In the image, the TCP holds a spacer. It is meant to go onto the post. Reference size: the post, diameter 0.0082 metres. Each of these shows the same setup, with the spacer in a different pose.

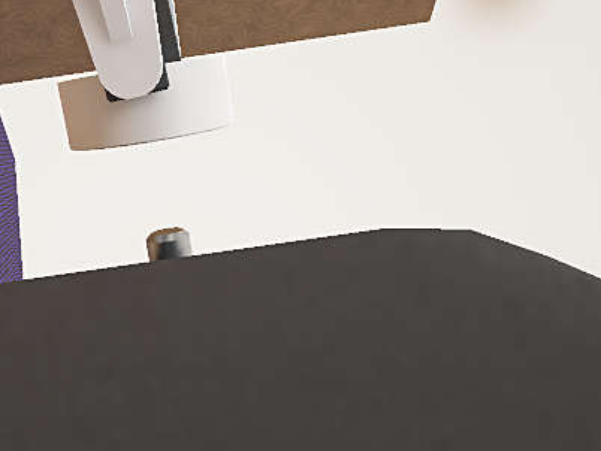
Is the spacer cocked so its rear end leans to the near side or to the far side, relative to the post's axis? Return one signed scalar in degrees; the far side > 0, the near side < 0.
0.1
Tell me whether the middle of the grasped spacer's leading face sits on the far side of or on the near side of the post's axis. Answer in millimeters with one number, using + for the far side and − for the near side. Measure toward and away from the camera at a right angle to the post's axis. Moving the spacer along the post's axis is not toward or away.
-3
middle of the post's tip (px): [166, 231]
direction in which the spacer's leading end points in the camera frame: [0.16, 0.95, 0.28]

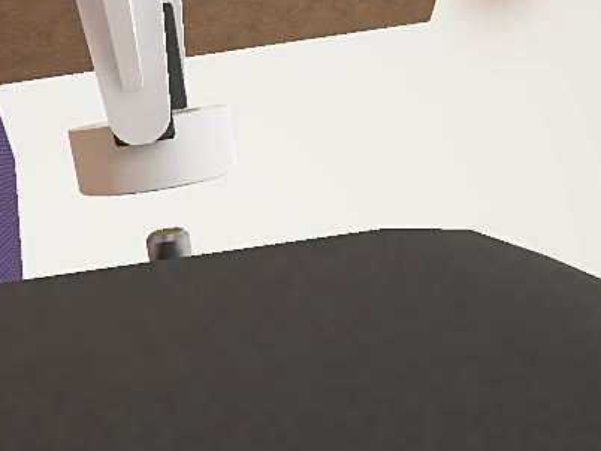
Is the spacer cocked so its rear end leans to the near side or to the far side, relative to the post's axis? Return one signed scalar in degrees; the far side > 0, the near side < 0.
0.0
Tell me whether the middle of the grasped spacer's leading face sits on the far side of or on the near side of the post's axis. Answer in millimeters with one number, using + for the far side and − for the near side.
0
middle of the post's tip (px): [166, 231]
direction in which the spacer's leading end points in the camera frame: [0.15, 0.95, 0.29]

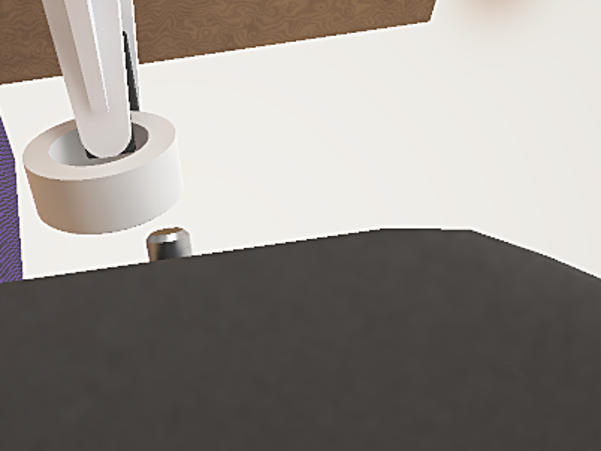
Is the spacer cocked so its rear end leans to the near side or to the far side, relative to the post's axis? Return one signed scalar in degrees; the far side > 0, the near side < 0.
-19.9
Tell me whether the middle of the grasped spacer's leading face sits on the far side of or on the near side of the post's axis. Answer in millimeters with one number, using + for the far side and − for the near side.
9
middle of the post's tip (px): [166, 231]
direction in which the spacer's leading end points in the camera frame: [0.13, 0.79, 0.60]

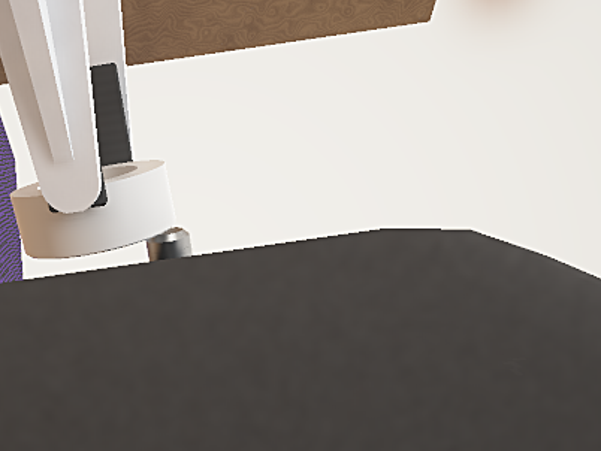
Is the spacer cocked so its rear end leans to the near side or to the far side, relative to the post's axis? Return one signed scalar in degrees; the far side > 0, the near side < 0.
-0.5
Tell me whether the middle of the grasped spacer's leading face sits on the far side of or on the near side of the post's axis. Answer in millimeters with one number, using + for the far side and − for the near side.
3
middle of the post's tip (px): [166, 231]
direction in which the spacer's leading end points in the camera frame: [0.19, 0.94, 0.29]
